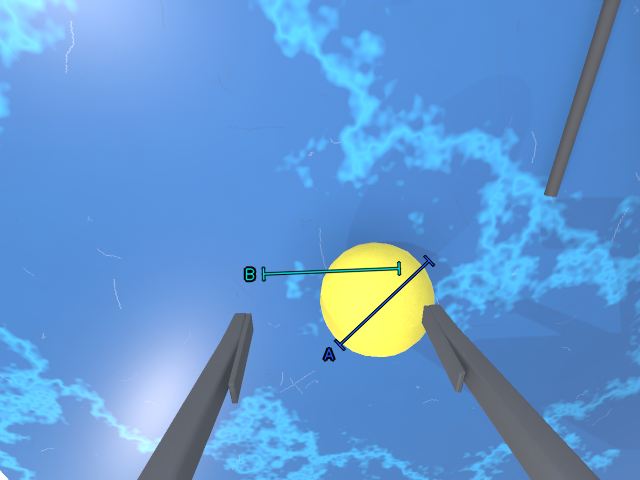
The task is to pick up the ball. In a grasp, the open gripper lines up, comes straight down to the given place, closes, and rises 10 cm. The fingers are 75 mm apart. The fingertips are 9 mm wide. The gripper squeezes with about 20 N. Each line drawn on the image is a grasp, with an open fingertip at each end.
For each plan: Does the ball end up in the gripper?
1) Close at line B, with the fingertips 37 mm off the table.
No.
